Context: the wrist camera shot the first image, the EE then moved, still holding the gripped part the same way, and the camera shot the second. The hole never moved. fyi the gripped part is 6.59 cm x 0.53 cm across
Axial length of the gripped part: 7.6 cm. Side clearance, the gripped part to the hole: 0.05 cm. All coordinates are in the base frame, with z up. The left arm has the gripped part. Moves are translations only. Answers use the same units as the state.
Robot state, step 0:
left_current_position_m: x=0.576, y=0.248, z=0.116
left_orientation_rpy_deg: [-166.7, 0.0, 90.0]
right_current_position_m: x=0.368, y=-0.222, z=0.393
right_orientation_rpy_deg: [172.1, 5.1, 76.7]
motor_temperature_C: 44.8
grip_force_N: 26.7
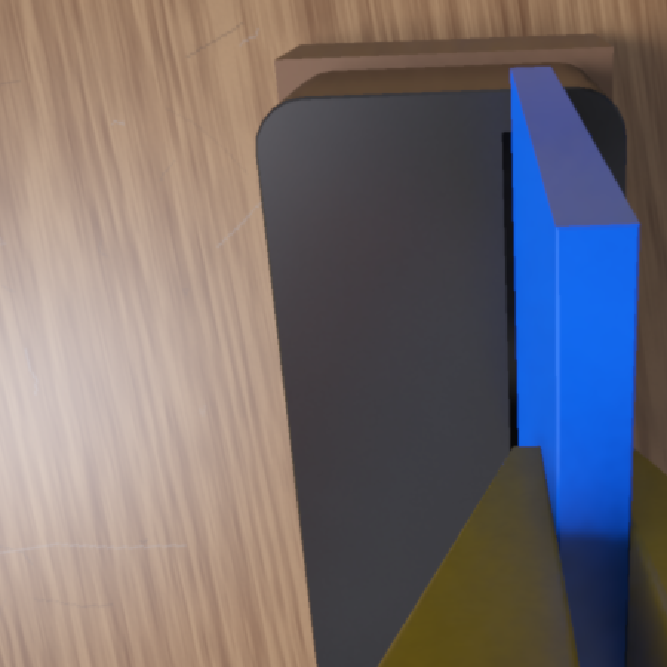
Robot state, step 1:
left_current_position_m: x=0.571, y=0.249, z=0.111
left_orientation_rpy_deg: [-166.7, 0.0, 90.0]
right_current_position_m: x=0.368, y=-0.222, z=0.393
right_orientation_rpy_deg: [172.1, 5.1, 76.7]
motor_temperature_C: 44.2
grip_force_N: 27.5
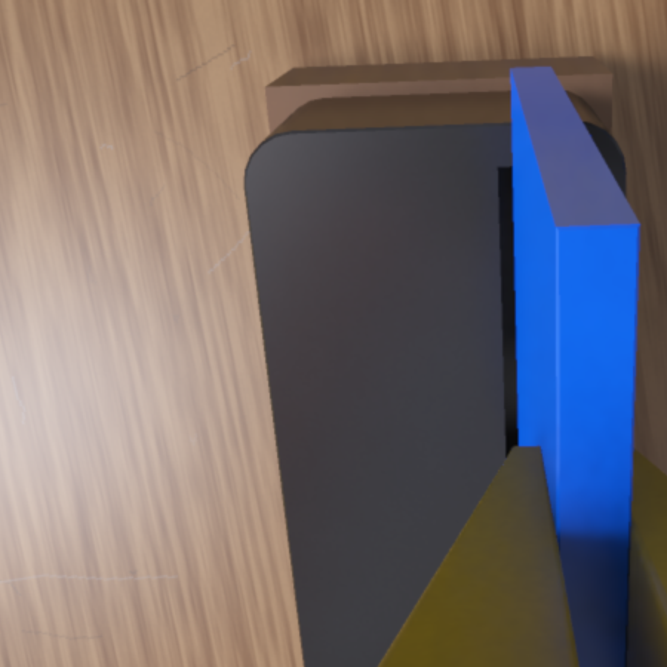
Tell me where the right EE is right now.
x=0.368, y=-0.222, z=0.393

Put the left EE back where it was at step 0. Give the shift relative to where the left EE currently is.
x=0.005, y=-0.001, z=0.005
